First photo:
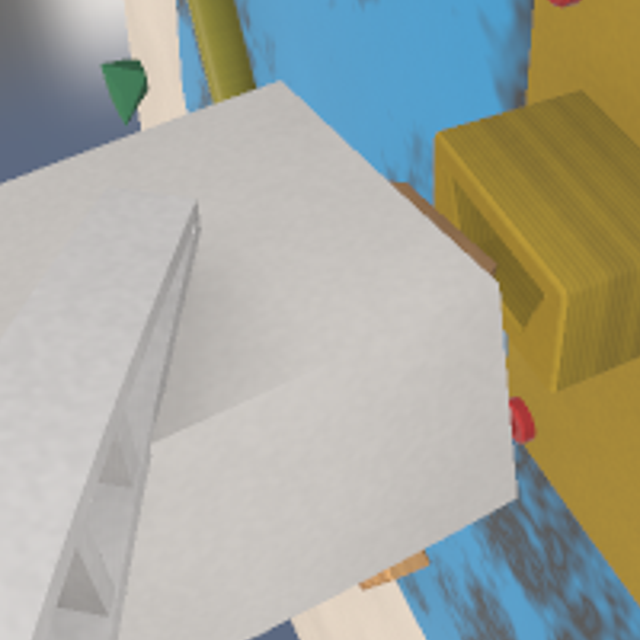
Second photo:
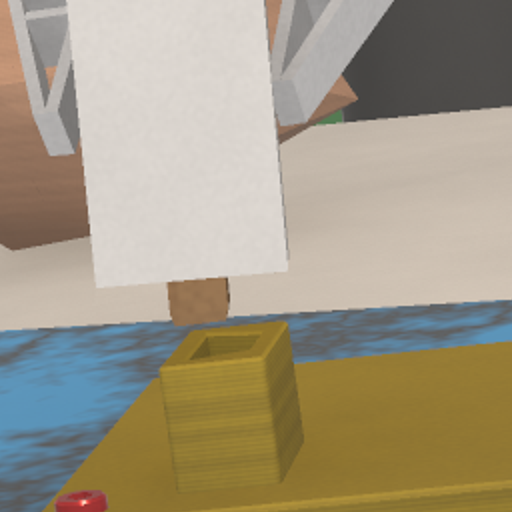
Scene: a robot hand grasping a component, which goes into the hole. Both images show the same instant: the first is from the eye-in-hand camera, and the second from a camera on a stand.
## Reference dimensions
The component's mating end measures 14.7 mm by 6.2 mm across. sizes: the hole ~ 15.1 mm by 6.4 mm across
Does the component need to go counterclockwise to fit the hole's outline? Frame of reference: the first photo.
No

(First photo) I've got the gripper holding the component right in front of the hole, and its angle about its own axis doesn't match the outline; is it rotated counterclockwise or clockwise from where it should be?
It's rotated 8° counterclockwise from where it should be.

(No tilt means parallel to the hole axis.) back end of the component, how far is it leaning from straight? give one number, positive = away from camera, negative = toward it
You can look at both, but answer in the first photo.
-2°

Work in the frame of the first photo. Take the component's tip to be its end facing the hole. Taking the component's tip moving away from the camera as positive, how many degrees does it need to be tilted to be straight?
-2°

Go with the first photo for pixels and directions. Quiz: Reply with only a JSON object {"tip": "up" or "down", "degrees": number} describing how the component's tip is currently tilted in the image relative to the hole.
{"tip": "up", "degrees": 5}

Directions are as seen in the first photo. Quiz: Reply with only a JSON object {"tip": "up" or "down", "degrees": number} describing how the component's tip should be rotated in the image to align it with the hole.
{"tip": "down", "degrees": 5}

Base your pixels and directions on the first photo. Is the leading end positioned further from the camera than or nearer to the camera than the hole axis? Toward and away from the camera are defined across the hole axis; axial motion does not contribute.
nearer

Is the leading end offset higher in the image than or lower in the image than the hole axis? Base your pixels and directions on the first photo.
higher

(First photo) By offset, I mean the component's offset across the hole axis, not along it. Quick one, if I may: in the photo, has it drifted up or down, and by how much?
Up, 2 mm
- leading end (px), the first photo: (452, 250)
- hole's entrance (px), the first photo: (489, 260)
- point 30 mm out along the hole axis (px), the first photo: (119, 385)
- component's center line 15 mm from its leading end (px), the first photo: (276, 328)
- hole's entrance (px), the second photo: (224, 343)
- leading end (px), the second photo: (202, 318)
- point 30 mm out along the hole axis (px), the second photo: (185, 70)
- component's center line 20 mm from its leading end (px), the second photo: (184, 136)
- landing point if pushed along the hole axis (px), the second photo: (206, 345)
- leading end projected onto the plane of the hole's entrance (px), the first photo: (487, 238)

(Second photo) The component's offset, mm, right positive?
-2 mm

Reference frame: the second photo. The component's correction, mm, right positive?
2 mm

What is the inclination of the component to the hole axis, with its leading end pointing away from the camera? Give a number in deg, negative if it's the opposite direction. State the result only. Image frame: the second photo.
-5
